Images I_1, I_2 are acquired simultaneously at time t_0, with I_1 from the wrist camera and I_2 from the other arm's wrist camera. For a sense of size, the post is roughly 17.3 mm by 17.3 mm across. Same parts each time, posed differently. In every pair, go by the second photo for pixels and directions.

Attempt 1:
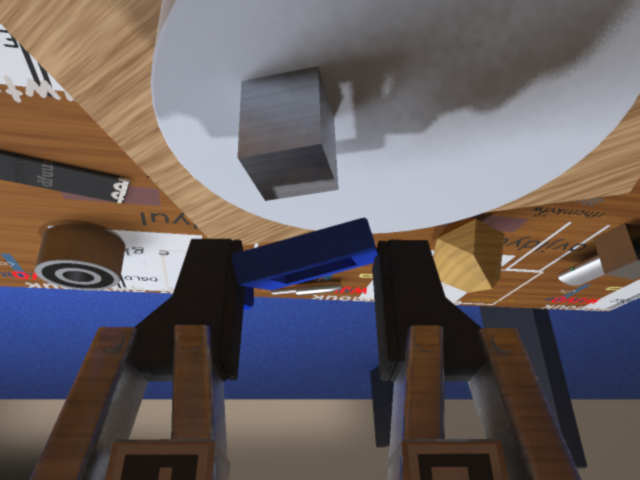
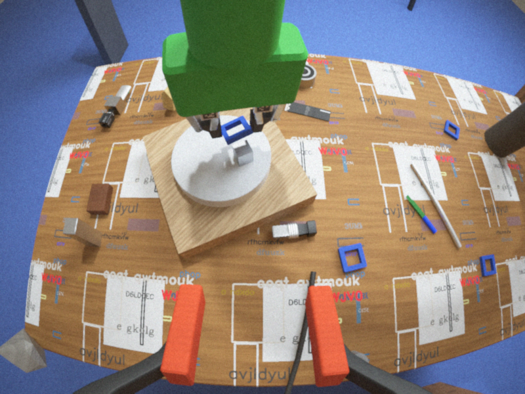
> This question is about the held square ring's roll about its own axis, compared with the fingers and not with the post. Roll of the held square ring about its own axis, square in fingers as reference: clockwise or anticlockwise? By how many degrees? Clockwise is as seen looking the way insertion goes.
10 deg anticlockwise
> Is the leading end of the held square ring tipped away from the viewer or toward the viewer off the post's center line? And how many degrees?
15 deg toward
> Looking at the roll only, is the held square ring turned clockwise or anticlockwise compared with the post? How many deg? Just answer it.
2 deg clockwise
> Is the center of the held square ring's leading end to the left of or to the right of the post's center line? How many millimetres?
5 mm left

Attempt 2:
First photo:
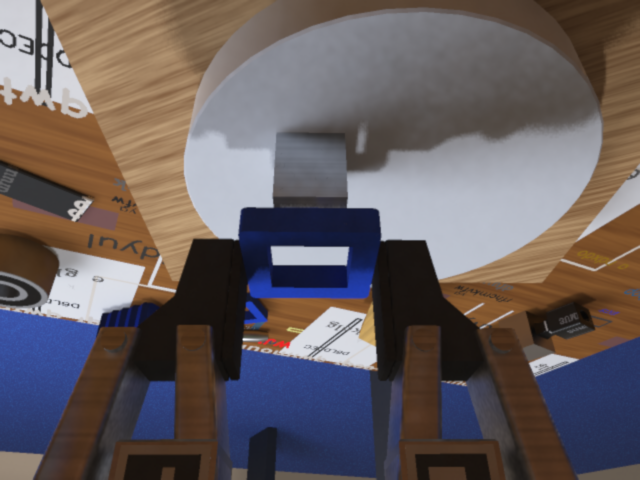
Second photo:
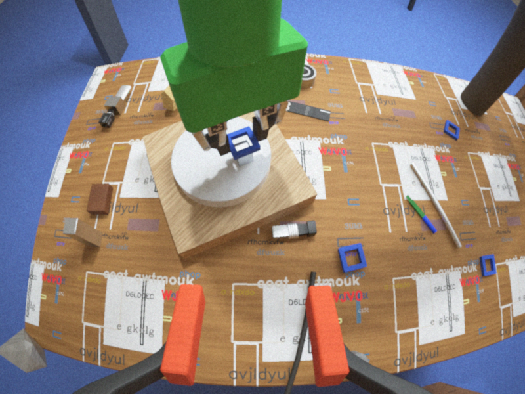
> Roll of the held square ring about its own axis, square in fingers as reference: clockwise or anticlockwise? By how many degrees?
0 deg
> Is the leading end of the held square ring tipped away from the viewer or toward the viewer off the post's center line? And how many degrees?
0 deg
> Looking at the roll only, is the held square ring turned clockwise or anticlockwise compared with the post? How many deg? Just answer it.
0 deg
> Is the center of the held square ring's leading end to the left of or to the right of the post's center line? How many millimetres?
0 mm
